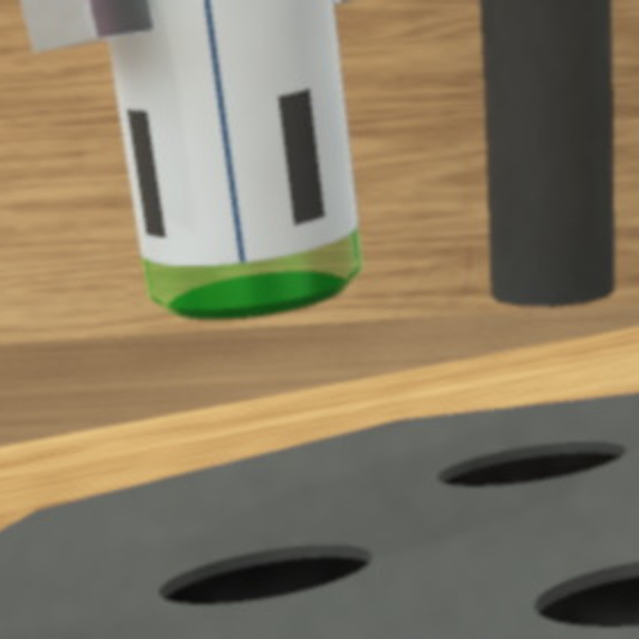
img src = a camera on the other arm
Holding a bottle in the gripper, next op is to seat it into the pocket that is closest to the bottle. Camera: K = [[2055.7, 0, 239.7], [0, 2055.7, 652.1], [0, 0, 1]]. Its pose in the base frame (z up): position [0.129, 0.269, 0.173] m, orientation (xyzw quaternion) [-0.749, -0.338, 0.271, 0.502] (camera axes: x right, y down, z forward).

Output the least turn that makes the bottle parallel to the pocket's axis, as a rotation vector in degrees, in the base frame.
[-4, -8, -1]
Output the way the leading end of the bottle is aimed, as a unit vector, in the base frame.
[0.00, 0.09, -1.00]
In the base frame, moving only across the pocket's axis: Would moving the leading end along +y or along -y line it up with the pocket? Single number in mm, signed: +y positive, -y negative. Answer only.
-2.1
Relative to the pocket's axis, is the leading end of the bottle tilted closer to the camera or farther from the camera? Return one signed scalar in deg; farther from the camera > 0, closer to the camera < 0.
9
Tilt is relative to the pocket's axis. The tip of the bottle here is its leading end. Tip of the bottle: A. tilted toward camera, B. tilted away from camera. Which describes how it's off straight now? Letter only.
B
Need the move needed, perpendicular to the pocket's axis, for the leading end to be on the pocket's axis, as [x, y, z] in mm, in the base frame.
[-5.4, -2.1, -0.8]
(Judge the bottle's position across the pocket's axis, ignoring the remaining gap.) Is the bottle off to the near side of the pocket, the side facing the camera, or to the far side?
near
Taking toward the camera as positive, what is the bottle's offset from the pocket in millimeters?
3.0 mm
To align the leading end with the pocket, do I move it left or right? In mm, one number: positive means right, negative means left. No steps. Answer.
-5.0
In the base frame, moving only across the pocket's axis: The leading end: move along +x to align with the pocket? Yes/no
No
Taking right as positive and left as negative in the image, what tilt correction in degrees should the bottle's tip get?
2°
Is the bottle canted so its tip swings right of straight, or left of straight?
Left
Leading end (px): [257, 294]
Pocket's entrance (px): [265, 573]
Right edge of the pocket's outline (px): [372, 554]
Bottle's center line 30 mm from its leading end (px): [224, 50]
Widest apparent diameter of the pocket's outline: 217 px
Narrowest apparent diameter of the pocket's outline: 48 px
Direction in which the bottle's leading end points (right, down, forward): [0.13, 0.91, 0.40]
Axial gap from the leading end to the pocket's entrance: 36.2 mm
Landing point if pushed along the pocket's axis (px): [304, 572]
